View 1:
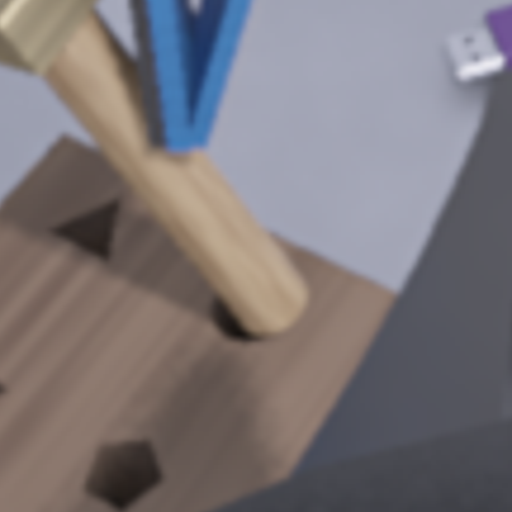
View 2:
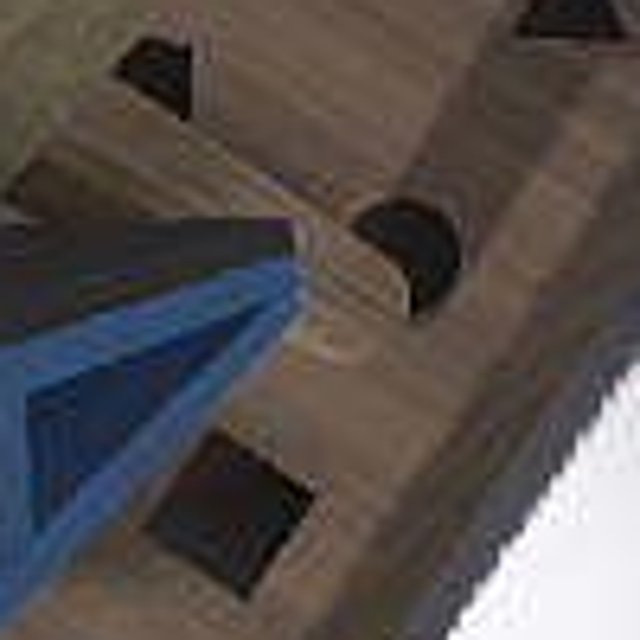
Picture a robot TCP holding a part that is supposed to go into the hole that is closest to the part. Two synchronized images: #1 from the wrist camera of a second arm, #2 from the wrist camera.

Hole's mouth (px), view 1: (250, 308)
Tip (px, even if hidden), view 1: (276, 305)
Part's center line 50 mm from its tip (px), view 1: (78, 54)
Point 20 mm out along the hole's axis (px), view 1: (228, 213)
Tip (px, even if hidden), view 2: (357, 307)
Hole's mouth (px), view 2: (401, 257)
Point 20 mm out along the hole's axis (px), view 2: (291, 278)
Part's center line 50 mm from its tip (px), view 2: (19, 116)
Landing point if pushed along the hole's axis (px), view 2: (374, 303)
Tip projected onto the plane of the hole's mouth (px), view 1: (279, 320)

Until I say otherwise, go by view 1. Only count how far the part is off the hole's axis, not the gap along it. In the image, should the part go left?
Yes

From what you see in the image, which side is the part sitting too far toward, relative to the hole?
The right

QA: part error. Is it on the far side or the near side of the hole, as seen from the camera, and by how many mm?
Near side, 2.8 mm

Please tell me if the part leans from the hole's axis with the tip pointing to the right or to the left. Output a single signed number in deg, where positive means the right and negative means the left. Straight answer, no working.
+17

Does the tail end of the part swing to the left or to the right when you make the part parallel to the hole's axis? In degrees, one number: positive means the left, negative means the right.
-17
